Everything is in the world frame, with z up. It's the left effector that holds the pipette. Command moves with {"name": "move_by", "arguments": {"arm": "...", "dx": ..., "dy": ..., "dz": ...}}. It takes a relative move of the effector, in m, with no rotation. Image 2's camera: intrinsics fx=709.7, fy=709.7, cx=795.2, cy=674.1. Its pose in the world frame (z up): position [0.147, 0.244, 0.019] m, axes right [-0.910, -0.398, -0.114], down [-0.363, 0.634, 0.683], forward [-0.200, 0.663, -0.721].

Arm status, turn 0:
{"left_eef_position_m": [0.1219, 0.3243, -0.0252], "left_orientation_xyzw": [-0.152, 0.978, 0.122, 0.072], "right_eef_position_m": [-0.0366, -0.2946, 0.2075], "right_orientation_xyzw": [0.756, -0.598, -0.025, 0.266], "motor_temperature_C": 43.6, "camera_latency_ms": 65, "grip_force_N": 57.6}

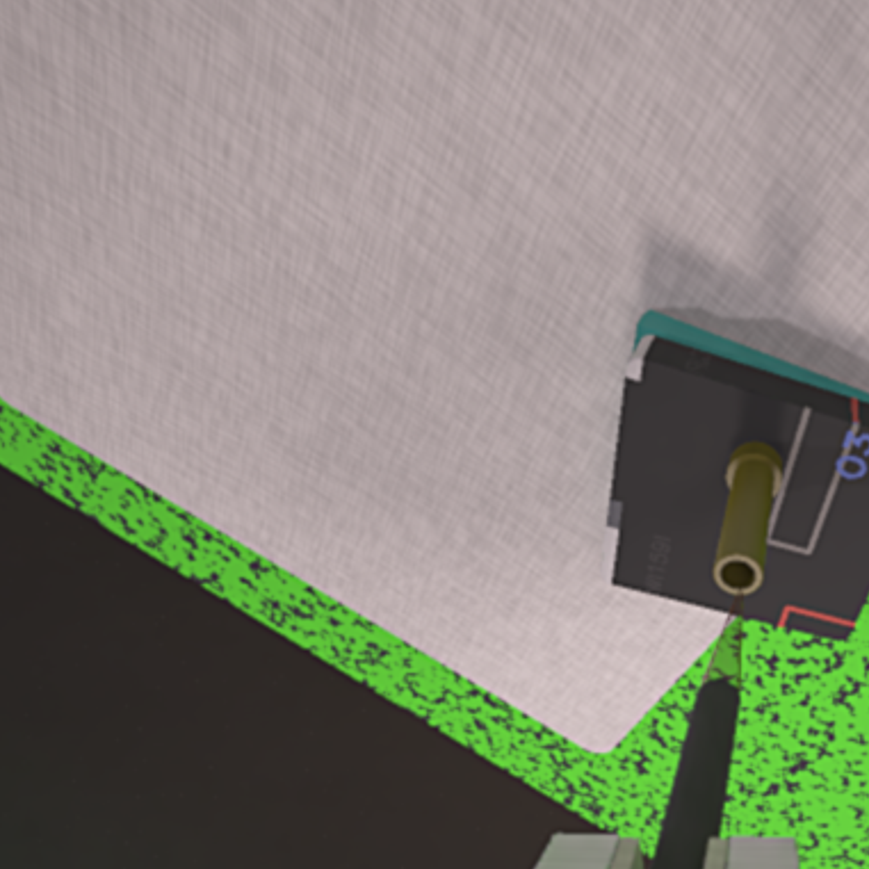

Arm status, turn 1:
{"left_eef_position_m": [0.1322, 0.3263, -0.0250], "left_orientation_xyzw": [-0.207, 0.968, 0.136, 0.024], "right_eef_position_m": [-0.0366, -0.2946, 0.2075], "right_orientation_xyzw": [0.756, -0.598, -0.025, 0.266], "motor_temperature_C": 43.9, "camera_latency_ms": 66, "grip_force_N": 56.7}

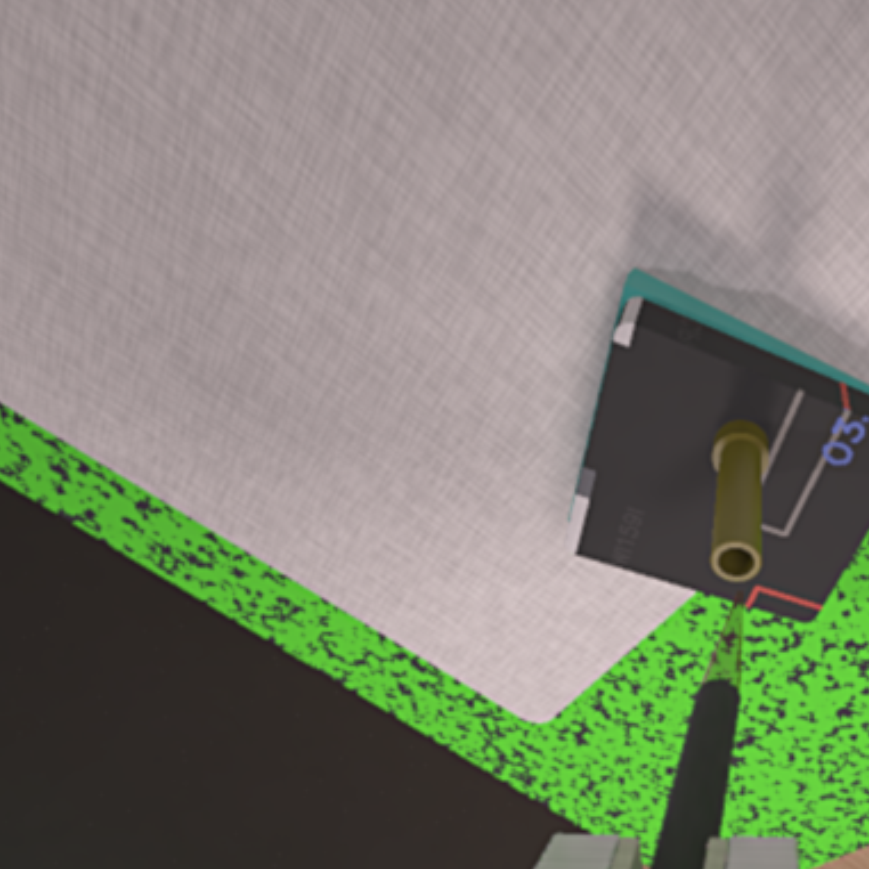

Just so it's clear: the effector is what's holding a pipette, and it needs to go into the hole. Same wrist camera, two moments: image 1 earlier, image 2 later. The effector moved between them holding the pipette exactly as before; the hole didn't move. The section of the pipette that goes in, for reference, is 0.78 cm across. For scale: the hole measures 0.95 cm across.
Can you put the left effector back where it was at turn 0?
{"name": "move_by", "arguments": {"arm": "left", "dx": -0.0103, "dy": -0.0020, "dz": -0.0002}}
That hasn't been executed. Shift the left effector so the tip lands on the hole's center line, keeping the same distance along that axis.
{"name": "move_by", "arguments": {"arm": "left", "dx": 0.0014, "dy": 0.0000, "dz": 0.0002}}
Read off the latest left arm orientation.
[-0.207, 0.968, 0.136, 0.024]
